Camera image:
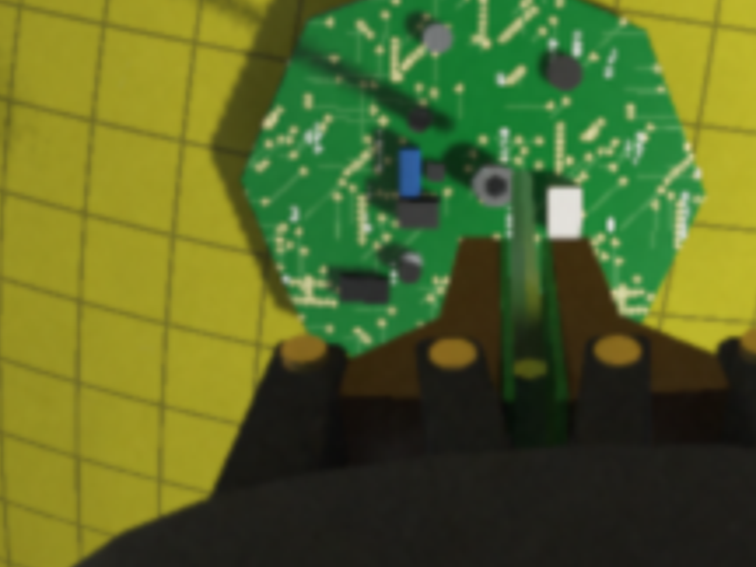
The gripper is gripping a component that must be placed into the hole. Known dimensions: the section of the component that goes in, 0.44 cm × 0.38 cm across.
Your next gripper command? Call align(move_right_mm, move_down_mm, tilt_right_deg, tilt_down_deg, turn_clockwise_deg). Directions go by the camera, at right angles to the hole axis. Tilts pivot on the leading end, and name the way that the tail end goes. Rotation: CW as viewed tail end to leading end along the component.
align(-4.9, 3.2, 2, -4, 2)
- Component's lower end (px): (521, 178)
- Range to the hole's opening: 19.1 cm
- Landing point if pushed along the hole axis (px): (519, 171)
